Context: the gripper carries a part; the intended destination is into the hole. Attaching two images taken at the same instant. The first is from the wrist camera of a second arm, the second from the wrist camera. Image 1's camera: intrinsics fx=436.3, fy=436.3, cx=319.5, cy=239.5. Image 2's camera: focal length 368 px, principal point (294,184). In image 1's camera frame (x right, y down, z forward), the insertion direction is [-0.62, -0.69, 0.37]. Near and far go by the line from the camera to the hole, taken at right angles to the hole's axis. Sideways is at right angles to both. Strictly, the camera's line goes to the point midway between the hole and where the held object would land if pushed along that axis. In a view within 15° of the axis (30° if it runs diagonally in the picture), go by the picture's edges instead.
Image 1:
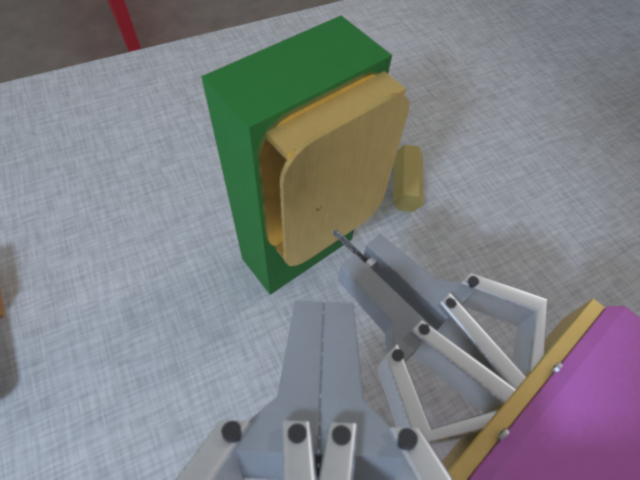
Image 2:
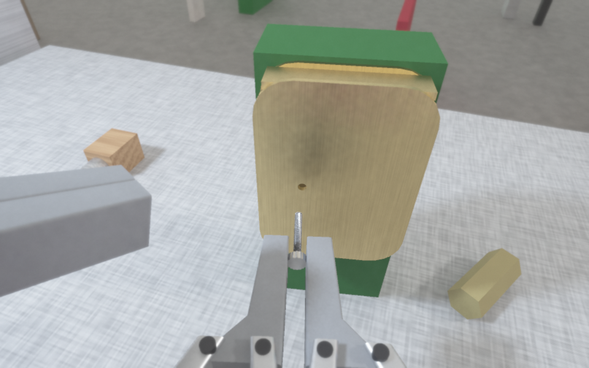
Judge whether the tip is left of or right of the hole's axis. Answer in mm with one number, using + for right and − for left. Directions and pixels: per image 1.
-2.1
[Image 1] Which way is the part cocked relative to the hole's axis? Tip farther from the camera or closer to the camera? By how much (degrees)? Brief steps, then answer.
Tip at (334,231)
20 mm back along its center line: (364,260)
If it were straight, that would be at (362,262)
The difference has a component of 0.3 px farther from the camera
At about 0.63 px/mm, that's 0.3 / 0.63 = 0.5 mm
Its back end leans asin(0.5 / 20) = 1° that way, so its tip points closer to the camera
Answer: closer, 1 degree
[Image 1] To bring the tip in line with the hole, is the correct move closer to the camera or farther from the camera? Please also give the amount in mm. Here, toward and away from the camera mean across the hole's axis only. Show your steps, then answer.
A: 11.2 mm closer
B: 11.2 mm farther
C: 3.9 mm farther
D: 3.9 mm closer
Image 1: tip at (334,231), hole at (319,208)
Image 2: tip at (298,214), hole at (302,187)
Let g be the gap along the axis, d the offset away from image 1's camera, and s the offset to the right in image 1
s ≈ -2.1 mm
In image 1 it looks 12.3 mm out along the axis: 0.91 g + 0.42 d = 12.3
In image 2 it looks 0.0 mm across the axis (right is positive): 0.48 d + 0.88 s = 0.0
Solving: g = 11.7 mm, d = 3.9 mm
Answer: D
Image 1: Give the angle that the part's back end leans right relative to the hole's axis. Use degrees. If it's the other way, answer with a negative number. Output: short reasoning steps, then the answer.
Tip at (334,231)
20 mm back along its center line: (364,260)
If it were straight, that would be at (362,262)
The difference has a component of 2.9 px right
At about 2.26 px/mm, that's 2.9 / 2.26 = 1.3 mm
Its back end leans asin(1.3 / 20) = 4° that way, so its tip points left
Answer: 4
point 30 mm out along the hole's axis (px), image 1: (361,254)
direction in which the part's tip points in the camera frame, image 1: [-0.67, -0.65, 0.35]
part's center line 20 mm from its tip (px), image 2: (297,253)
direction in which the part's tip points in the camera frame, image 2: [0.03, -0.65, 0.76]
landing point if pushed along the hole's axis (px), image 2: (301,194)
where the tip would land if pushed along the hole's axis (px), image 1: (318,213)
